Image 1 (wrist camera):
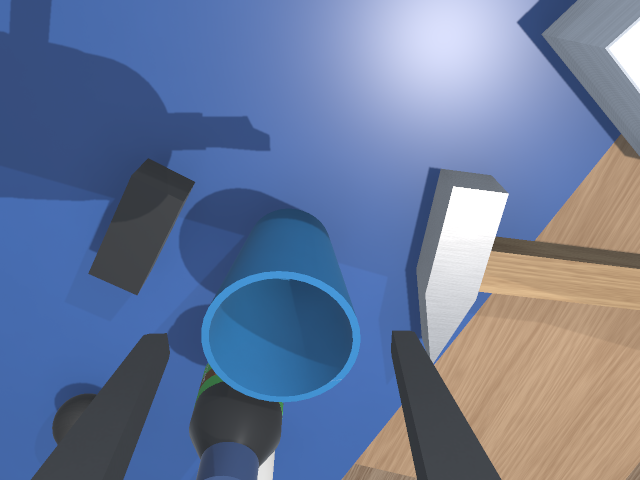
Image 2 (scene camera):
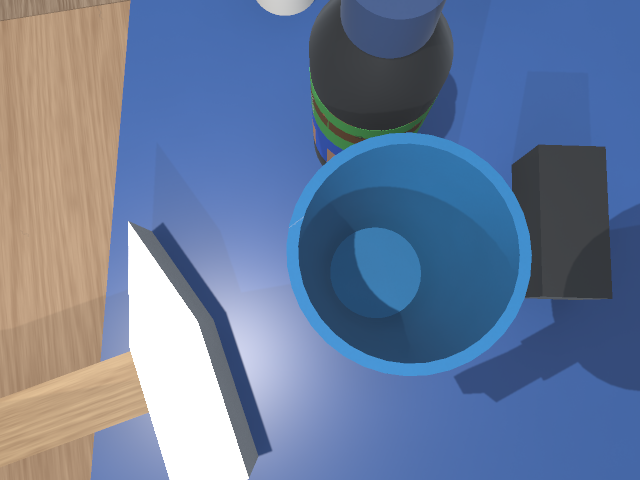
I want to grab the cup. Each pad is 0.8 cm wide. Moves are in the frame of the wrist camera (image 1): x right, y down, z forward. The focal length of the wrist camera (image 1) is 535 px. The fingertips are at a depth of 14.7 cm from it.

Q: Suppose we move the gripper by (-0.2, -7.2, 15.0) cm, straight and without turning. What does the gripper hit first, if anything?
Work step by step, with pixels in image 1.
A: Path of the gripper's tip: (280, 341) to (296, 161)
Height above the table: 17.6 cm to 1.0 cm
Nothing is in the way.
Answer: Nothing
